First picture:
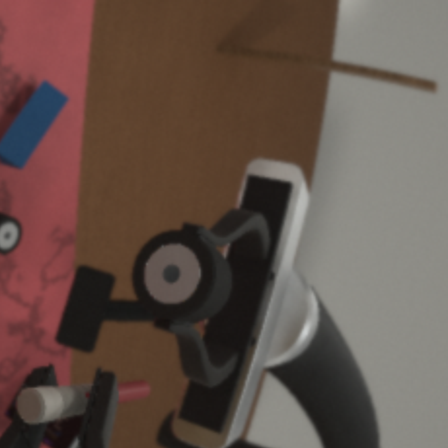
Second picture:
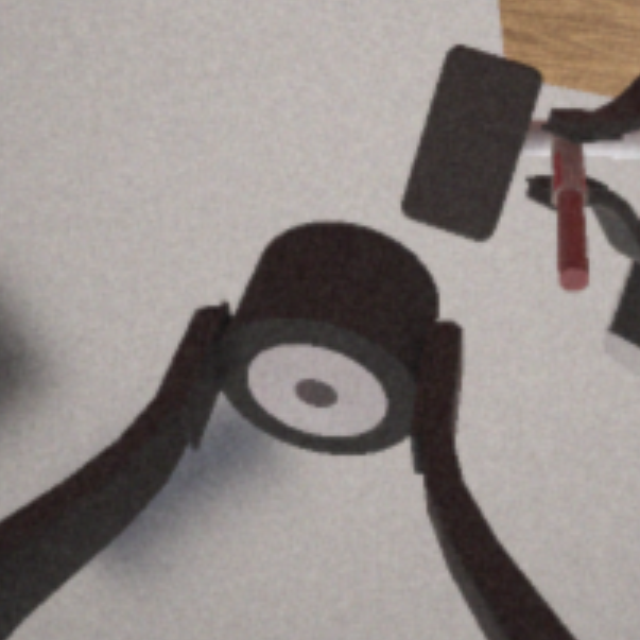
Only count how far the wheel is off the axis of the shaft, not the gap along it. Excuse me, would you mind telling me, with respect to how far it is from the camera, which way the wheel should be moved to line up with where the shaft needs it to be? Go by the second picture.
Farther from the camera
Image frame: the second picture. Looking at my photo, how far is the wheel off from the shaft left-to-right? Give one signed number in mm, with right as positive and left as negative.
-34 mm
